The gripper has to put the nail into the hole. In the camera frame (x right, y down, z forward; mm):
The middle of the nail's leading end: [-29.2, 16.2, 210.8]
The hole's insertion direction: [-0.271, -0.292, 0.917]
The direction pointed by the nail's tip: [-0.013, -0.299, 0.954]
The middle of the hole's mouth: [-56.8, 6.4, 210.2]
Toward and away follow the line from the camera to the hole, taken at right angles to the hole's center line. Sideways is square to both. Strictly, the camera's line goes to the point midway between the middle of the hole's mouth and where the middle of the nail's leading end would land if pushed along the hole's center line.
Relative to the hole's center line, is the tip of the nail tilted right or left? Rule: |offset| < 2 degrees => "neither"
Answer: Right
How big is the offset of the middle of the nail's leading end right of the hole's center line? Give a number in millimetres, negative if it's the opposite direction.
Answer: 24
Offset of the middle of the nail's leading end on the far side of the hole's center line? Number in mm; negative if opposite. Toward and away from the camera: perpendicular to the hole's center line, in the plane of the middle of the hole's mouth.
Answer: 14
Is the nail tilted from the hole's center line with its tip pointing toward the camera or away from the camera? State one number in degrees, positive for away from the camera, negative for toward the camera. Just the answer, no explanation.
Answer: 3
